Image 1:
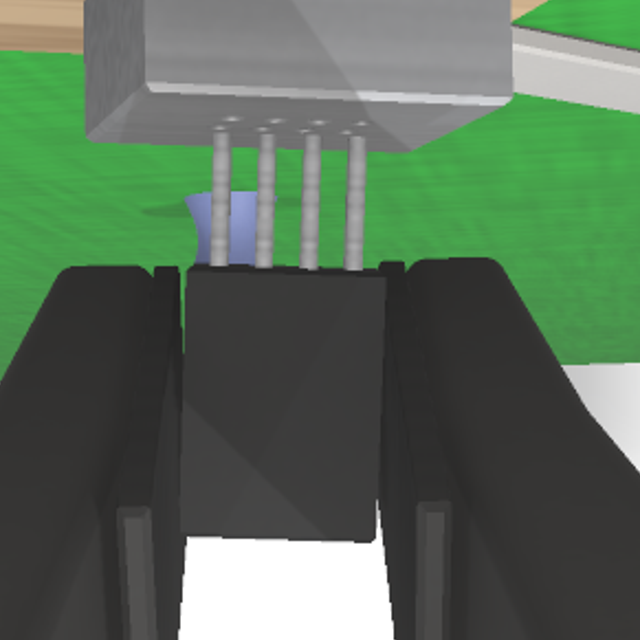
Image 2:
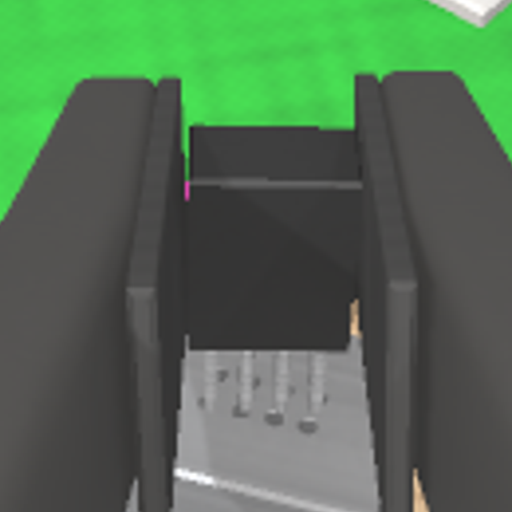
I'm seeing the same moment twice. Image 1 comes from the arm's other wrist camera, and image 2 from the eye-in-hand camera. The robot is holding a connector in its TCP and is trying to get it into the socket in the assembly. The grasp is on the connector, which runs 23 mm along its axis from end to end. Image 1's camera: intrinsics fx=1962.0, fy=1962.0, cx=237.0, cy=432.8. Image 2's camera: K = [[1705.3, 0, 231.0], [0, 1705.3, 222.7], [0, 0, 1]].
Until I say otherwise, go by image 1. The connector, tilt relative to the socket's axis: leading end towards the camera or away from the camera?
Towards
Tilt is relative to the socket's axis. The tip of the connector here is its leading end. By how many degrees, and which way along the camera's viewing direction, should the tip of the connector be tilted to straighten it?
9° away from the camera
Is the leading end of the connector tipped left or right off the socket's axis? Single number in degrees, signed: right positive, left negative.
3
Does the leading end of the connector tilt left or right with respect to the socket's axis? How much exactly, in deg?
3 deg right
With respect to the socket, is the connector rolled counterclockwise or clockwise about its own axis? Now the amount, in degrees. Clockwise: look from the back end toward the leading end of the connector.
17 deg counterclockwise
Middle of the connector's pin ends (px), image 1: (290, 135)
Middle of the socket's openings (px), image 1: (290, 125)
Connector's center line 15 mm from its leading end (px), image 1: (281, 399)
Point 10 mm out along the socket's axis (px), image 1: (294, 300)
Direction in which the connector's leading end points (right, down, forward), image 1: [0.03, -0.99, -0.12]
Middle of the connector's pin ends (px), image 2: (263, 394)
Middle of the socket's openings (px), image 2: (262, 399)
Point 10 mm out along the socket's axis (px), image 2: (260, 317)
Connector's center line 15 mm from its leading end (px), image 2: (270, 242)
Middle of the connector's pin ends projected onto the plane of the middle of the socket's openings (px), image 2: (263, 399)
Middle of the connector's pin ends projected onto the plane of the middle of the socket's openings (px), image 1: (290, 125)
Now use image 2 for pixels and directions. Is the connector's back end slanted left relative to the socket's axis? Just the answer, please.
No
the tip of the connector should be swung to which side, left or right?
right
